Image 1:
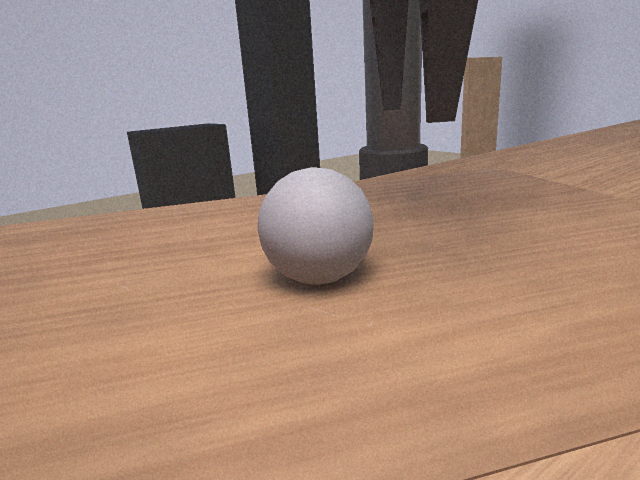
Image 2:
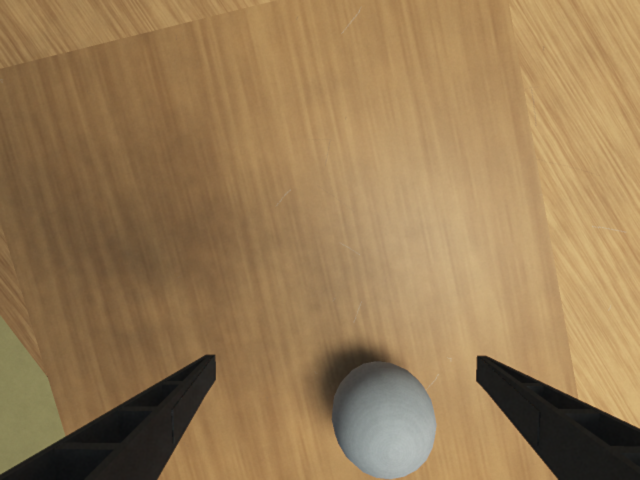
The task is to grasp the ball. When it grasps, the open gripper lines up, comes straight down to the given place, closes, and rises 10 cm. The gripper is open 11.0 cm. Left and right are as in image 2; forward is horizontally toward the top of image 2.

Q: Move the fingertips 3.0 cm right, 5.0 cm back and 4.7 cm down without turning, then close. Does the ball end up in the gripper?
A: Yes

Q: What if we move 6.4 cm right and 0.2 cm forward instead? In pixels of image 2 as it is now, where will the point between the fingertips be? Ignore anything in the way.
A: (498, 363)

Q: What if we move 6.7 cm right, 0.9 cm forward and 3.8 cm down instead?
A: (464, 317)

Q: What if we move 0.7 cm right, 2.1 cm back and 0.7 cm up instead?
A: (364, 424)
